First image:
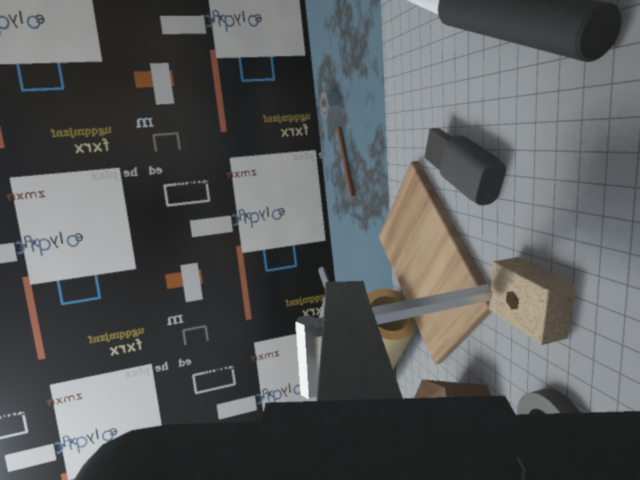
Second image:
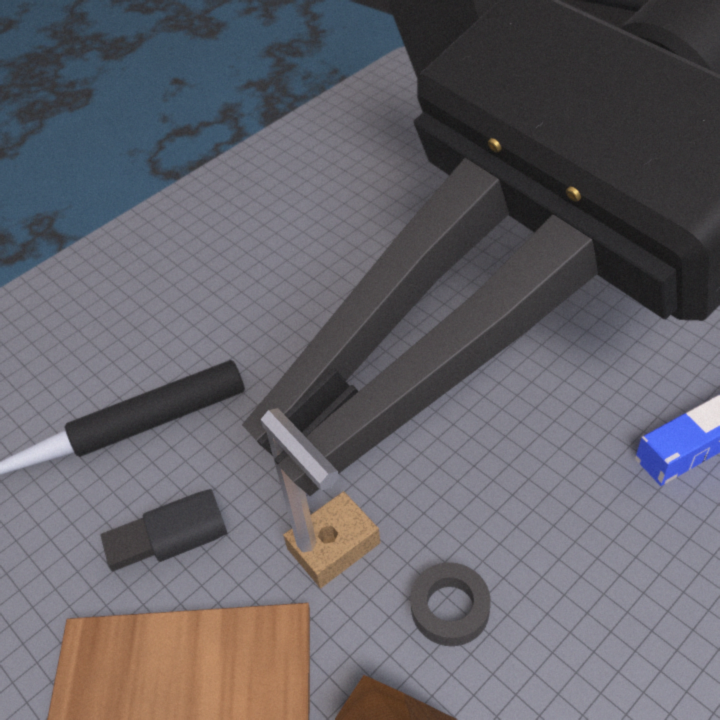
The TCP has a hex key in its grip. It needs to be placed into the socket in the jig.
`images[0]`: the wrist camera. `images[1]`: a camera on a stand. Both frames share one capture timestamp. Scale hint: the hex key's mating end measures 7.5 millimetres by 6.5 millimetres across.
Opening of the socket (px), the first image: [512, 300]
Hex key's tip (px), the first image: [487, 292]
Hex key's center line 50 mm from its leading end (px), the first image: [373, 315]
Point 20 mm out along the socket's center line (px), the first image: [467, 310]
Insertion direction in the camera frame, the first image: [0.95, -0.14, 0.28]
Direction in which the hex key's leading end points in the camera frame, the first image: [0.95, -0.14, 0.28]
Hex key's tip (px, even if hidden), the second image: [306, 544]
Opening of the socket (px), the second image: [328, 534]
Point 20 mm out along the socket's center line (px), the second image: [322, 507]
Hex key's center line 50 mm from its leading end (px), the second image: [288, 471]
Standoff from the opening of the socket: 4 mm
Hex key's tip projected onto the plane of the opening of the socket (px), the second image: [308, 549]
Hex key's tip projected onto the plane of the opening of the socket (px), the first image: [496, 290]
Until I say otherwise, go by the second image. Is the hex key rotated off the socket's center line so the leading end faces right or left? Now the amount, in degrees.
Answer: 0.0°
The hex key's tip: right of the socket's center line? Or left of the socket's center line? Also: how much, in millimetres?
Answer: Left, 9 mm
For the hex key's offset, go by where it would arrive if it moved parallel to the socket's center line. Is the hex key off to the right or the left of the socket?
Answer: It's off to the left.
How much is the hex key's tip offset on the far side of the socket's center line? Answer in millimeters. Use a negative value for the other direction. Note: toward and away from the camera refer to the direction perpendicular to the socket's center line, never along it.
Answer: -4
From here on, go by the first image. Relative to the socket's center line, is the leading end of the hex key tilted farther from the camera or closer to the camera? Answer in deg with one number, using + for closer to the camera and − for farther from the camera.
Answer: 0.0
